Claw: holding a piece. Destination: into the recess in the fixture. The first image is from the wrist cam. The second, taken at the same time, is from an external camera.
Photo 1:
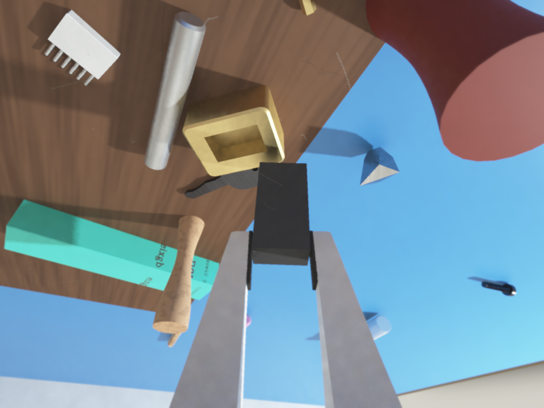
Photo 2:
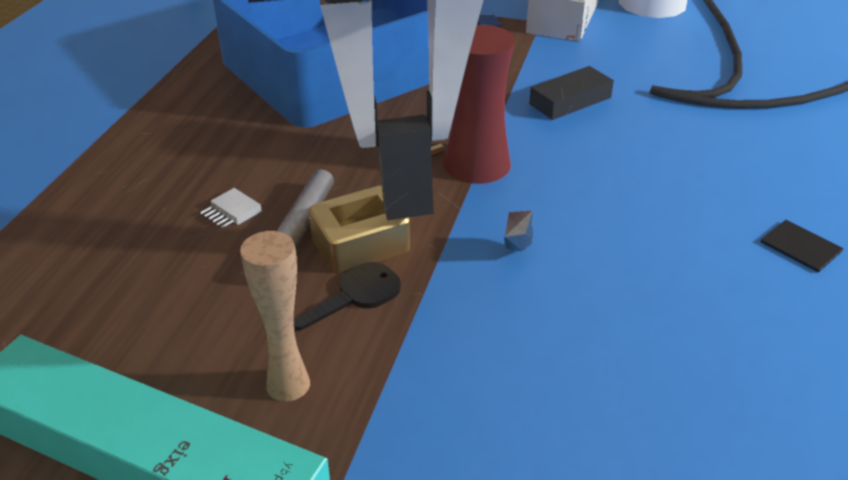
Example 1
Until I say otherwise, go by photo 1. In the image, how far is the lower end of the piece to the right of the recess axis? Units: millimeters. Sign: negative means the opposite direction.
23.2
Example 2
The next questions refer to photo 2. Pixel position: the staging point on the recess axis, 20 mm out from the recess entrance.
[357, 177]
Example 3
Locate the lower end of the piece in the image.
[408, 209]
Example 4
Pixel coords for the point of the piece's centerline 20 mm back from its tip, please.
[406, 175]
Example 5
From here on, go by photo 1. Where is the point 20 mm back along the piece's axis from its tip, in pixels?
[282, 202]
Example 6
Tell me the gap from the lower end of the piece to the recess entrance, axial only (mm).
6.5
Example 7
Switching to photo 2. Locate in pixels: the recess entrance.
[359, 210]
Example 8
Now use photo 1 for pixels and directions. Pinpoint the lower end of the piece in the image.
[282, 171]
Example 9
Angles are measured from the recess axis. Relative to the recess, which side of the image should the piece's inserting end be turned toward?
Left
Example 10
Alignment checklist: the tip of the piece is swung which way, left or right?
right
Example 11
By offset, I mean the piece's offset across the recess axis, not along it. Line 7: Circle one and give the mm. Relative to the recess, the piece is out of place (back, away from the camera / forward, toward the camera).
Back, away from the camera, 10.7 mm
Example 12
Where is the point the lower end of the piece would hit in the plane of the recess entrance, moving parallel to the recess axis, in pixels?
[282, 163]
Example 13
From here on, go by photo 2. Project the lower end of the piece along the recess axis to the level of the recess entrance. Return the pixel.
[408, 220]
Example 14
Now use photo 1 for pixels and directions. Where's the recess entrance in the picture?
[236, 144]
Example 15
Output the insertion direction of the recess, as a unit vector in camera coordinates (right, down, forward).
[0.00, -0.76, 0.65]
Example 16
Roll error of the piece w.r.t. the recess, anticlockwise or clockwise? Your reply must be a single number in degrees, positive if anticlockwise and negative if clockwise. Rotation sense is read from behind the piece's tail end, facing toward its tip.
-16.0
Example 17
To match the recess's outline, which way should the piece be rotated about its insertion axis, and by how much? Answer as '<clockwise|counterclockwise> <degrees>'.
counterclockwise 16.0
